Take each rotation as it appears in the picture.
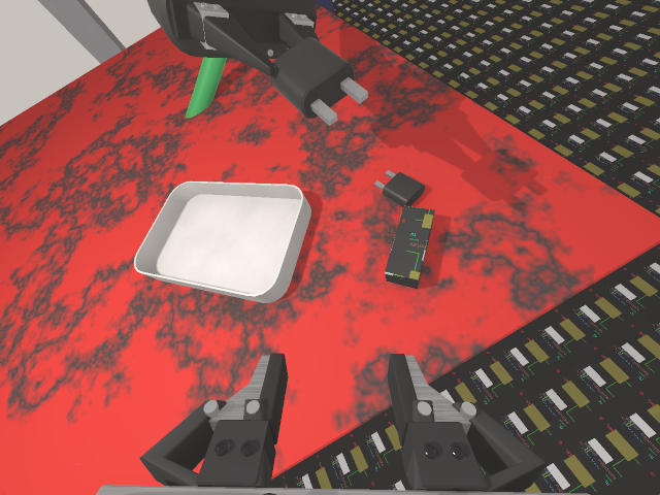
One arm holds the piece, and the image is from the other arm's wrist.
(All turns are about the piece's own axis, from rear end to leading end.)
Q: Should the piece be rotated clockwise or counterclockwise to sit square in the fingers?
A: clockwise
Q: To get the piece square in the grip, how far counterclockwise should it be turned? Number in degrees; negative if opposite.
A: -29.4
